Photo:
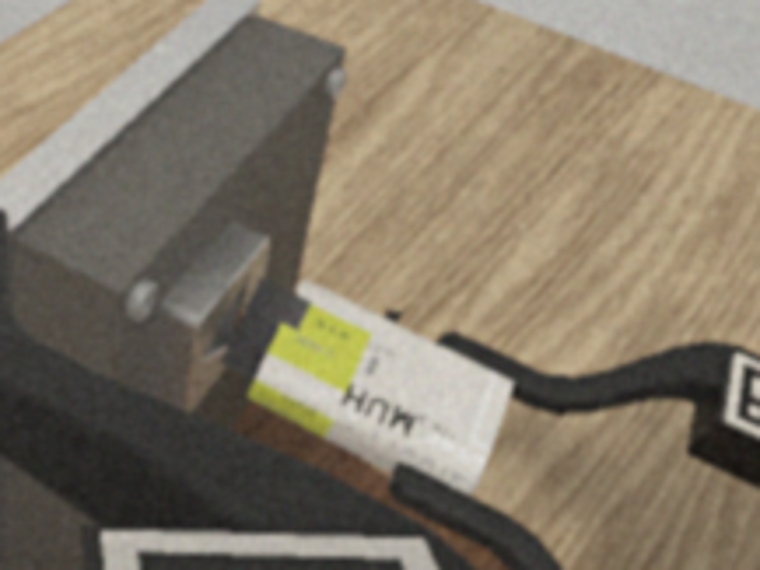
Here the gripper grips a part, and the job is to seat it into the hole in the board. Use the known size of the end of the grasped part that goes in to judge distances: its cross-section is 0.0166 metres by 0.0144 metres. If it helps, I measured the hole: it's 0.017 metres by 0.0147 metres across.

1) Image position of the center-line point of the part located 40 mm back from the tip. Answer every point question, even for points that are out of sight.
(459, 430)
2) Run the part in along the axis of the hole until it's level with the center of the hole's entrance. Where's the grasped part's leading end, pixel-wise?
(226, 312)
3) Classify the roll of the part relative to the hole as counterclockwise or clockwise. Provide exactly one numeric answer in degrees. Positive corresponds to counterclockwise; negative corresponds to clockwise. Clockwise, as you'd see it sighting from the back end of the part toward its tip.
15
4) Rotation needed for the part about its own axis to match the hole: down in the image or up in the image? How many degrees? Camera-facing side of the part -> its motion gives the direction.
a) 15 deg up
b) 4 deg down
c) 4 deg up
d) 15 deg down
a
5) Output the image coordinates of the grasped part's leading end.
(241, 319)
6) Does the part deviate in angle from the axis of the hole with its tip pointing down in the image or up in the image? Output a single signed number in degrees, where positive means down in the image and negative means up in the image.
-1
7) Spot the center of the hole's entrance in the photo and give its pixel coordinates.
(228, 327)
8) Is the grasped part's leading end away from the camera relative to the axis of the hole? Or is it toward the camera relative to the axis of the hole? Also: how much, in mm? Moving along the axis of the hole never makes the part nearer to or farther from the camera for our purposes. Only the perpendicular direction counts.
Hard to tell from this view: somewhere between 9 mm toward and 2 mm away. A closer look or another angle would help.
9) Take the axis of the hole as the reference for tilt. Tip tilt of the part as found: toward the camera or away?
As found, the tip is tilted 12° toward the camera.
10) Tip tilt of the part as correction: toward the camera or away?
As correction, the tip should be tilted 12° away from the camera.
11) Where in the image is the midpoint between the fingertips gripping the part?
(415, 407)
